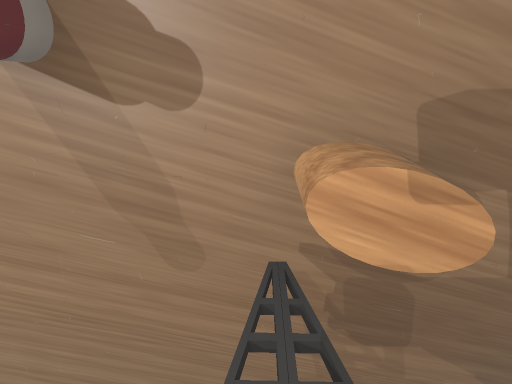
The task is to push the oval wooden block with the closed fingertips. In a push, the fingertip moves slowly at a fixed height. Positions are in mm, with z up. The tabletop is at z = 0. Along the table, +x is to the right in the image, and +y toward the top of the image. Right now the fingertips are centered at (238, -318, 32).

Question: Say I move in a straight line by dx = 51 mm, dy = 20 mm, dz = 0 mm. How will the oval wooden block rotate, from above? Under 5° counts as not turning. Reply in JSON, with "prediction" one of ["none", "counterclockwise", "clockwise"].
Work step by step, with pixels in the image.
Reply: The push goes from (277, 266) to (376, 238).
In the image, it goes mostly right.
The center of mass is at (381, 204). Projected to the push's height, it's at (392, 215).
The push's line passes below the center of mass.
Pushing right, below the center of mass, turns it counterclockwise.
Answer: {"prediction": "counterclockwise"}

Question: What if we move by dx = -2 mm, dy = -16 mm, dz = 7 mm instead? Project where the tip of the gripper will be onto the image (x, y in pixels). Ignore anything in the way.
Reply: (273, 297)

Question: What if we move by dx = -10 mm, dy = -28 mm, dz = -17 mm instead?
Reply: (259, 278)

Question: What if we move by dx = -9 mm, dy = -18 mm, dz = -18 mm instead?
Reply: (261, 267)

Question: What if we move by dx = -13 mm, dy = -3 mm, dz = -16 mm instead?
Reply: (254, 251)
